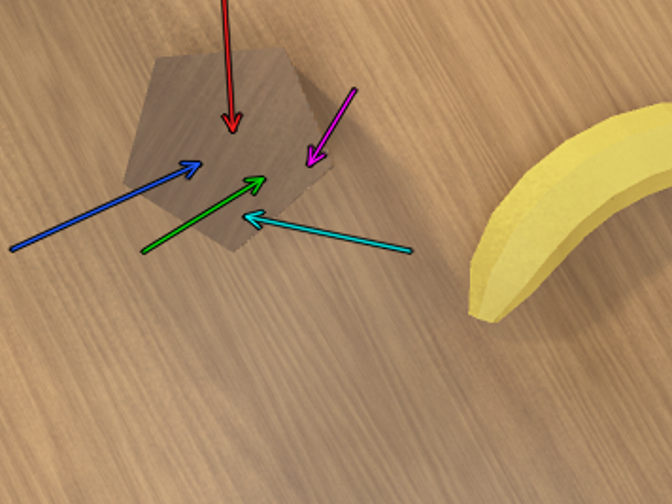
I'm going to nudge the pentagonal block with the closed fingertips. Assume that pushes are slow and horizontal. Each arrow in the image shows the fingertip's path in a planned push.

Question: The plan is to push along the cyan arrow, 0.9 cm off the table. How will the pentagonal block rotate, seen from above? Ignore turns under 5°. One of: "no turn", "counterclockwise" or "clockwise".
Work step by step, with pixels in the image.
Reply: The push goes from (410, 251) to (246, 216).
In the image, it goes mostly left.
The center of mass is at (234, 142). Projected to the push's height, it's at (239, 143).
The push's line passes below the center of mass.
Pushing left, below the center of mass, turns it clockwise.
Answer: clockwise
